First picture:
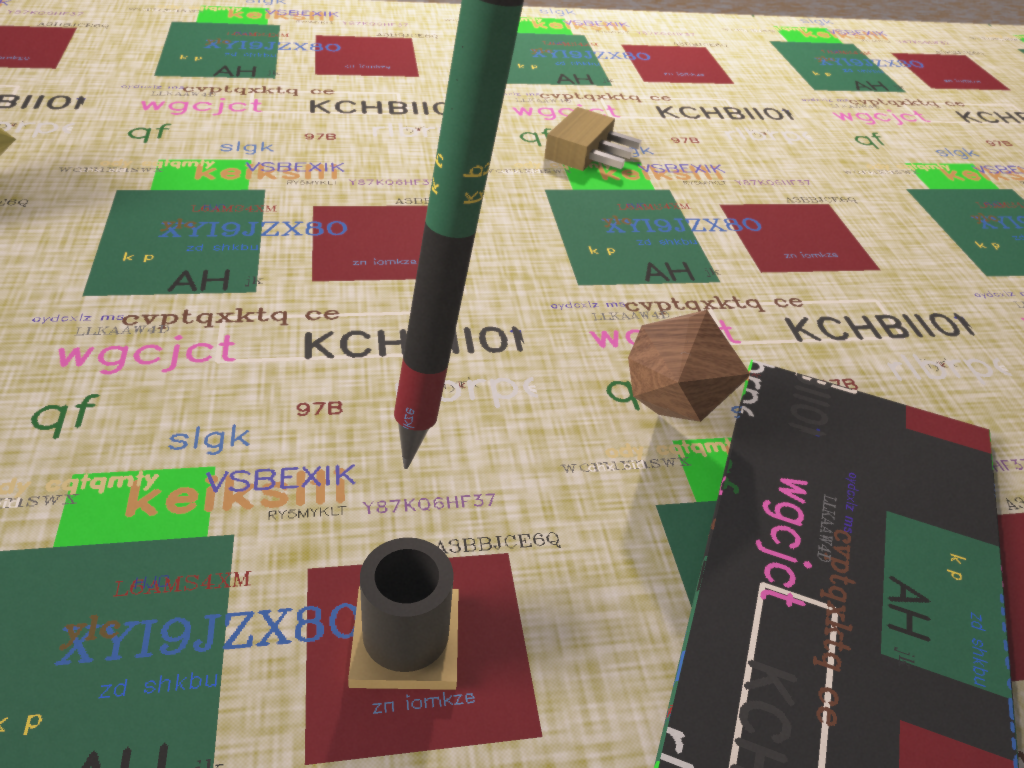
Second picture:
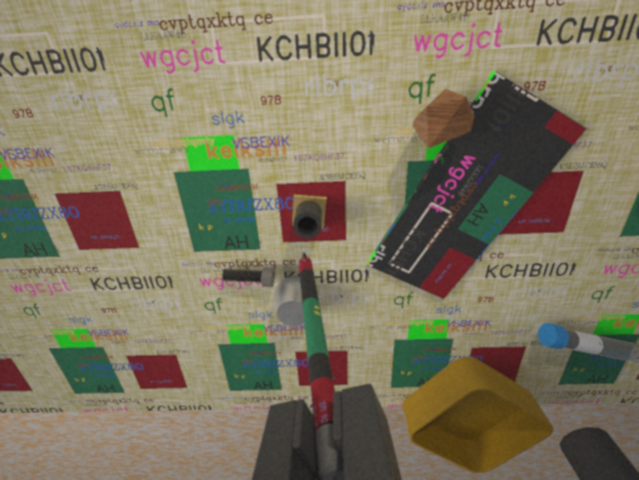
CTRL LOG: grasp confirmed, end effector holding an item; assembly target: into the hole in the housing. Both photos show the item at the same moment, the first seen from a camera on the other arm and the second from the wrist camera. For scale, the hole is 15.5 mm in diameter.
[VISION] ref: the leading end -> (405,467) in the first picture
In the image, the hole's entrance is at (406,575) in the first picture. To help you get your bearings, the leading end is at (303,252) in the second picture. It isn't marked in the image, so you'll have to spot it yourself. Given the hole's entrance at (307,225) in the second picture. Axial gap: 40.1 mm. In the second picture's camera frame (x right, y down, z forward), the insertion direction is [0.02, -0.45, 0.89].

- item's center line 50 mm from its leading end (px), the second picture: (309,295)
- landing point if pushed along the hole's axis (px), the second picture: (306,226)
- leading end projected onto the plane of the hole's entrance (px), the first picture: (404,577)
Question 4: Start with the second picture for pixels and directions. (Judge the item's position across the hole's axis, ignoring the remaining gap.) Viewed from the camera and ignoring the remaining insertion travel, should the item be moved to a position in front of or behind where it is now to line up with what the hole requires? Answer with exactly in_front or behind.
in_front
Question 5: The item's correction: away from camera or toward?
Toward the camera.
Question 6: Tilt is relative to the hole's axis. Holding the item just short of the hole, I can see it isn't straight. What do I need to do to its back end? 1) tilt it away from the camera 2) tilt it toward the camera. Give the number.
1
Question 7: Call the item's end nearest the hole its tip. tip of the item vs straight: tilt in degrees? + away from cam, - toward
+4°
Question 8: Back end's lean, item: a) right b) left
a
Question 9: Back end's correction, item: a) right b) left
b
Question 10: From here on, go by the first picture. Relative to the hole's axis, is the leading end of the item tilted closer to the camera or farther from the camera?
closer
